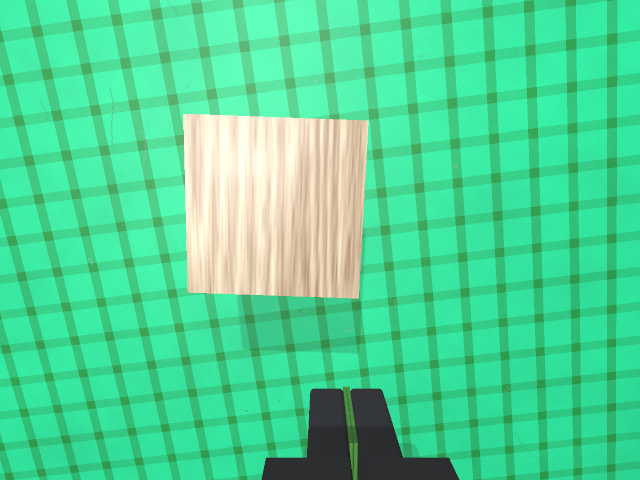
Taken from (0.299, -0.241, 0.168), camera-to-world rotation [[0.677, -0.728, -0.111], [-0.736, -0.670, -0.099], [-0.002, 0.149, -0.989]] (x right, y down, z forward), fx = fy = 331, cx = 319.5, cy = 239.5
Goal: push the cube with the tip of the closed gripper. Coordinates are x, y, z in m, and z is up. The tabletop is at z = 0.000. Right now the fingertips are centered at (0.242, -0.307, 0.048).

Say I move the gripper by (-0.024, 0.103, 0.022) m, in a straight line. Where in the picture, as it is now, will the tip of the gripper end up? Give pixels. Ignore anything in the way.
(57, 303)

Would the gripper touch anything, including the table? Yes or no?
No

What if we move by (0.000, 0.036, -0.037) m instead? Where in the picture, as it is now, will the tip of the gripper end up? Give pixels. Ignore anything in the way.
(288, 316)

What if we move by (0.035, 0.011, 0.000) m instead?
(388, 330)

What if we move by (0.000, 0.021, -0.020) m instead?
(308, 351)
